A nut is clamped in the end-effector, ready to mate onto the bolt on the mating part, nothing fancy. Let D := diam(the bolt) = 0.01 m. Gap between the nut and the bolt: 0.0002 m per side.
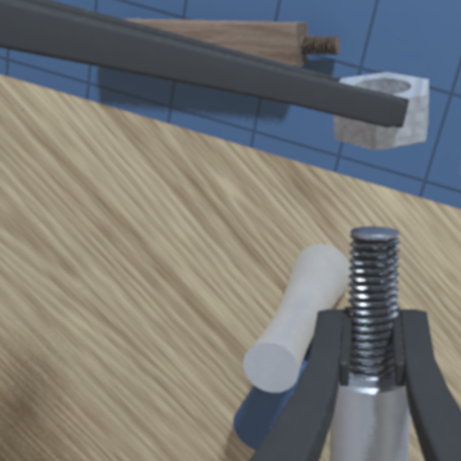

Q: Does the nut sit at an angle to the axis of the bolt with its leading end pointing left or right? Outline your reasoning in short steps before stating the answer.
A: Leading end at (382, 131)
10 mm back along its center line: (381, 77)
If it were straight, that would be at (384, 75)
The difference has a component of 2.4 px left
At about 5.65 px/mm, that's 2.4 / 5.65 = 0.4 mm
Its rear end leans asin(0.4 / 10) = 2° that way, so its leading end points right
Answer: Right
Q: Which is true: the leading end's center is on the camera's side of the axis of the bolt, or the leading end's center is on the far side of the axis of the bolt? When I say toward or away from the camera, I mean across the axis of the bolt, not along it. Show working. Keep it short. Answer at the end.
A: Leading end at (382, 131), bolt at (375, 230)
Gap along the axis ≈ 19.0 mm
Pushed straight on, it lands at (379, 234)
Its miss has a component of 3.7 px towards the camera
Scale that way ≈ 1.0 px/mm
Offset = 3.7 / 1.0 = 3.7 mm
Answer: Camera's side
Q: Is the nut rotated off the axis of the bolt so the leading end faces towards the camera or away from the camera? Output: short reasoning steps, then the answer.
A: If it were straight, the nut would be seen about 89° from end-on
It's seen about 69° from end-on
Its rear end leans 89 - 69 = 20° towards the camera, so its leading end points away from the camera
Answer: Away
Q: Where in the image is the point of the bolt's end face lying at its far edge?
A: (375, 226)
